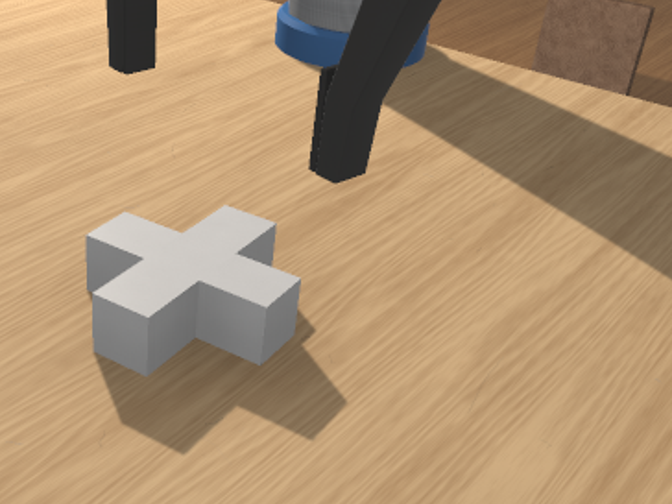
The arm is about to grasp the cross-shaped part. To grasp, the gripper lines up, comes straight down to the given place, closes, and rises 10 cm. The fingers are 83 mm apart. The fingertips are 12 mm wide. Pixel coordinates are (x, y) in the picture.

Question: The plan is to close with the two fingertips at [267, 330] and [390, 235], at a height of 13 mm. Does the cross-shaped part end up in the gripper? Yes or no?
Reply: No
